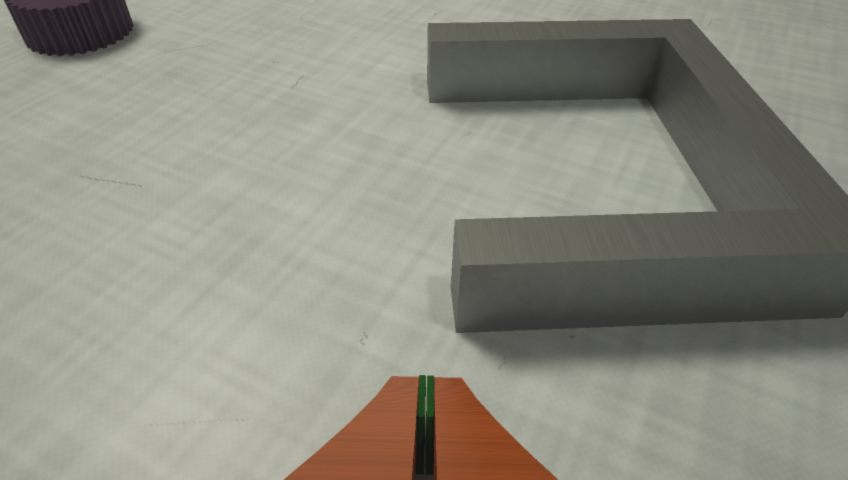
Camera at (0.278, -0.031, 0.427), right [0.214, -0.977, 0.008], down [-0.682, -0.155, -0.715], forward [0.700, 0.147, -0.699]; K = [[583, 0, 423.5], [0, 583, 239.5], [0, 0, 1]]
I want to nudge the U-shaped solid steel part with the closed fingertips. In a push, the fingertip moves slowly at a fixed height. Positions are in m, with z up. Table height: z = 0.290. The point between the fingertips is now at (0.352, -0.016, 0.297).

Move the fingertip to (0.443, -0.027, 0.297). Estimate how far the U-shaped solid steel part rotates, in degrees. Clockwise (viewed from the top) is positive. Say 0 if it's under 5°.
19
